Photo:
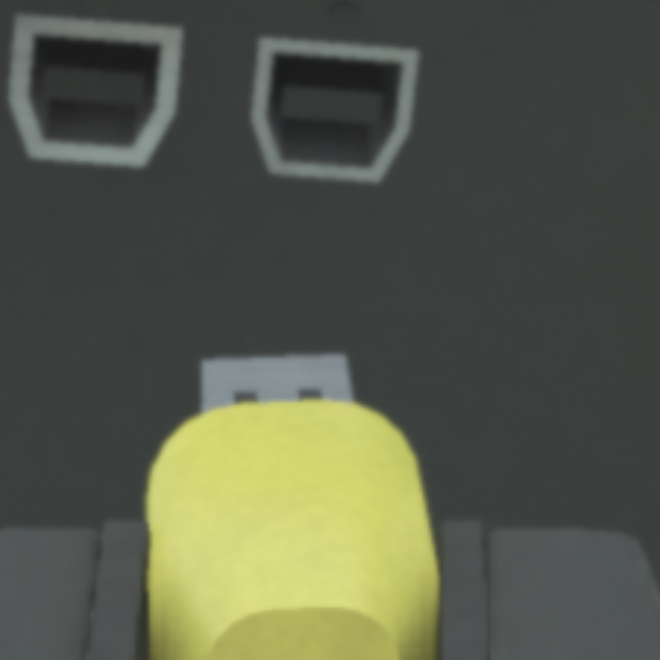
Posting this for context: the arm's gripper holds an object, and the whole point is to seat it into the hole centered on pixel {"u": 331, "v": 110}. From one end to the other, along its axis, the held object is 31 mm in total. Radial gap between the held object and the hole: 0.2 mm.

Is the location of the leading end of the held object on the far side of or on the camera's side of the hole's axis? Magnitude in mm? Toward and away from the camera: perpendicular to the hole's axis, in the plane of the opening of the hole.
far side, 5 mm
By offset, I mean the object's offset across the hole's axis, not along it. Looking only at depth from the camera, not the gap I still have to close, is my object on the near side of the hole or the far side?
It's on the far side.
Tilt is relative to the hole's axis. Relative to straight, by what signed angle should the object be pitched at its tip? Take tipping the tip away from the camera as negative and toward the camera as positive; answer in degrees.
+8.2°
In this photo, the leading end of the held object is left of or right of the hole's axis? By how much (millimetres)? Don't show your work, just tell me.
left, 4 mm
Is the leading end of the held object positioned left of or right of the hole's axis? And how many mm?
left, 4 mm
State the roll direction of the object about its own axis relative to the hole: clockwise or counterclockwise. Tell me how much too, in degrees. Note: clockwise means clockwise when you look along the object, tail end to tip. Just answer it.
counterclockwise, 6.2 degrees
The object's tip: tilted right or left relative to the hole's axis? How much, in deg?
left, 2.5 degrees
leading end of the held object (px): (274, 417)
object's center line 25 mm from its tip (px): (296, 629)
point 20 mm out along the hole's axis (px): (338, 266)
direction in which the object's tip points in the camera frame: [-0.08, -0.14, 0.99]
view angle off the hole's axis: 26.6 degrees
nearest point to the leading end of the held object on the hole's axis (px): (341, 340)
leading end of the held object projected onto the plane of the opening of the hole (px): (273, 179)
